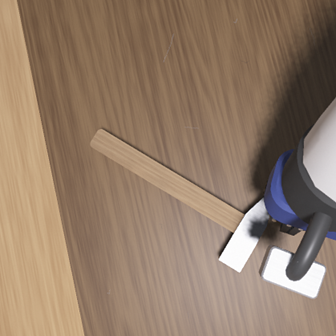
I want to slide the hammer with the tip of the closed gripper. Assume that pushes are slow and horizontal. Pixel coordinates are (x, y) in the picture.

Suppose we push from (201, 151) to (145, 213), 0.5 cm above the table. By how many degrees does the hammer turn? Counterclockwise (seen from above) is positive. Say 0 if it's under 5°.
31
